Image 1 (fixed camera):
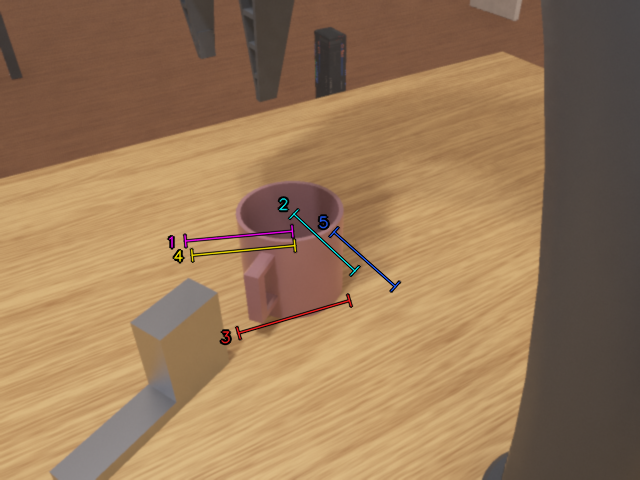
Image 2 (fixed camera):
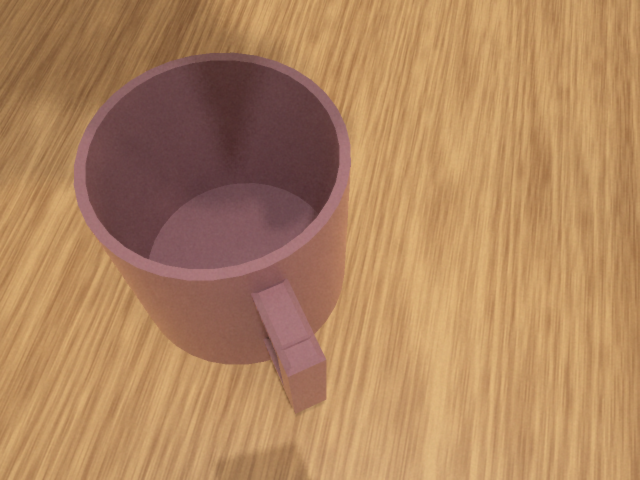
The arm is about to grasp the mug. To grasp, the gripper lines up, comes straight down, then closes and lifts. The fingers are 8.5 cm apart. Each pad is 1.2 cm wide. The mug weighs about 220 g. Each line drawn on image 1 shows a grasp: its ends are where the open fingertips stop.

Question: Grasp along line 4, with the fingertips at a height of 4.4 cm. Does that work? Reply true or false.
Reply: true
